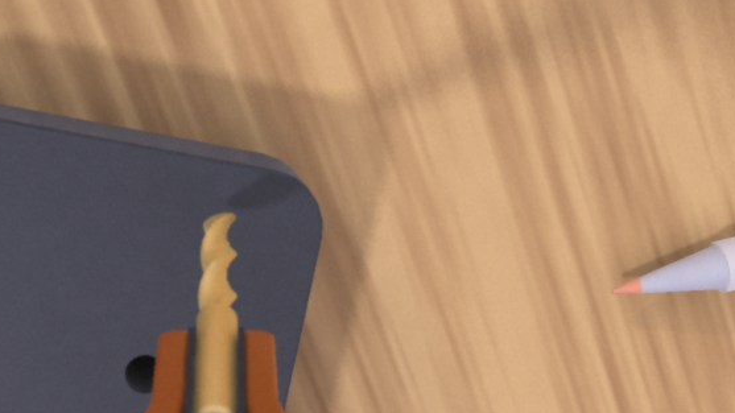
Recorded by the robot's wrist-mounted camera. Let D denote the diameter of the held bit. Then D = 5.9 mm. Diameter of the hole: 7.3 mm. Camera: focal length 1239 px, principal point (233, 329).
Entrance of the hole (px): (145, 374)
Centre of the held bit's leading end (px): (219, 221)
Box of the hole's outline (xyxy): [124, 354, 165, 393]
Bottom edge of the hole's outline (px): (145, 393)
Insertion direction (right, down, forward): [-0.08, -0.27, 0.96]
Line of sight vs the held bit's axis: 24°
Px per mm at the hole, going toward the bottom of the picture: 5.3
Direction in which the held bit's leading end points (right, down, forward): [0.00, -0.48, 0.88]
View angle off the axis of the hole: 18°
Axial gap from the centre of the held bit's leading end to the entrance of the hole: 6.5 mm
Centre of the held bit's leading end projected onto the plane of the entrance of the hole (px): (217, 214)
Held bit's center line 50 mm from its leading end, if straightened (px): (244, 291)
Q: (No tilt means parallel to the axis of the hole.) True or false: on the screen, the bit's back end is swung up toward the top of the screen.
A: False
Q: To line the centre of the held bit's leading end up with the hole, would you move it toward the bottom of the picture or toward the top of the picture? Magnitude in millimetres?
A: Down, 29.0 mm
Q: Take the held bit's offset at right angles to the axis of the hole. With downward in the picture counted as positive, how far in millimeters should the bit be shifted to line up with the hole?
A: +29.0 mm
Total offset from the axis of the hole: 31.8 mm
